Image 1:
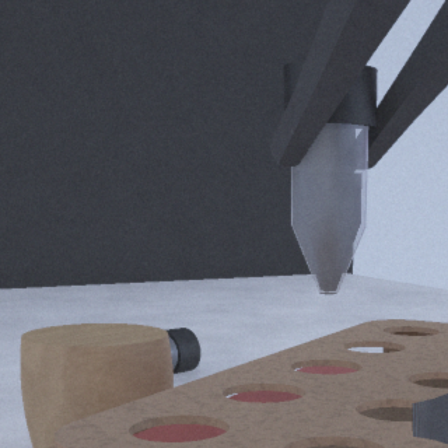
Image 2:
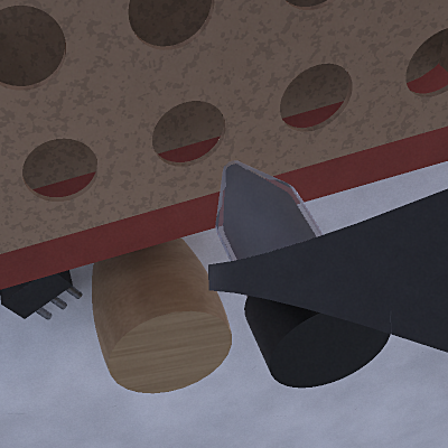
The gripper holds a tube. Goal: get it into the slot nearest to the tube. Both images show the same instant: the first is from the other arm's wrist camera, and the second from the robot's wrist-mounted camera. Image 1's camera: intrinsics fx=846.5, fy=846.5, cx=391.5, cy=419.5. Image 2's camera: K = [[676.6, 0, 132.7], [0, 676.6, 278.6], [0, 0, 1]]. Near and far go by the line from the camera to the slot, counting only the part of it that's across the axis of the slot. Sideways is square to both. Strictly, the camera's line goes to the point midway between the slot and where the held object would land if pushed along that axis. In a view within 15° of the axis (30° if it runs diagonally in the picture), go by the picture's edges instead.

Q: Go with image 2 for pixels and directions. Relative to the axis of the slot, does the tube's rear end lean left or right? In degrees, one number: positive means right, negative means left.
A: 0.0
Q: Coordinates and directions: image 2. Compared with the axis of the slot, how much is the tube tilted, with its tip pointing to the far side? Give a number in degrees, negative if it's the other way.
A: 0.0
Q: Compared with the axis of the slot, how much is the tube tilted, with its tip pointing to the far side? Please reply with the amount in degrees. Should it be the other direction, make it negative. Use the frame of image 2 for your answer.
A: 0.0
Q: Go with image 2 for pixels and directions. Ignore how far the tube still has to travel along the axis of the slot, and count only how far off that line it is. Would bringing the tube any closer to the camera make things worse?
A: Yes
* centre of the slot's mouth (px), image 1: (326, 366)
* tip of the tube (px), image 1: (328, 293)
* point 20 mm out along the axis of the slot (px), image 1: (327, 292)
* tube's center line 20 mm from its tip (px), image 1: (329, 214)
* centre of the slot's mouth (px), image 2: (189, 134)
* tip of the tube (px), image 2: (232, 168)
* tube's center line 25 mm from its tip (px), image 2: (271, 239)
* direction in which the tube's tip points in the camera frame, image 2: [-0.22, -0.70, 0.68]
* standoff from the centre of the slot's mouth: 20.6 mm
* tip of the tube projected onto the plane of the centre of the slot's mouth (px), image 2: (206, 121)
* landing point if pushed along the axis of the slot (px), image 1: (327, 370)
